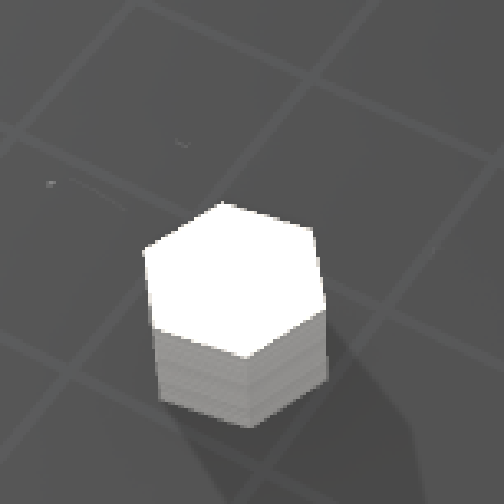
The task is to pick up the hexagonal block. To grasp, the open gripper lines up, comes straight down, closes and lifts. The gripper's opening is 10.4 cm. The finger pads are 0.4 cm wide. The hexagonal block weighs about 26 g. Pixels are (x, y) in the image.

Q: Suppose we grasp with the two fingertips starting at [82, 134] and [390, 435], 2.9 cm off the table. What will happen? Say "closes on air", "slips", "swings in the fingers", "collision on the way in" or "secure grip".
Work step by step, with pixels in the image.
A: Way in: clear.
Between the pads: nothing. They close 0.3 cm short of it.
Answer: closes on air
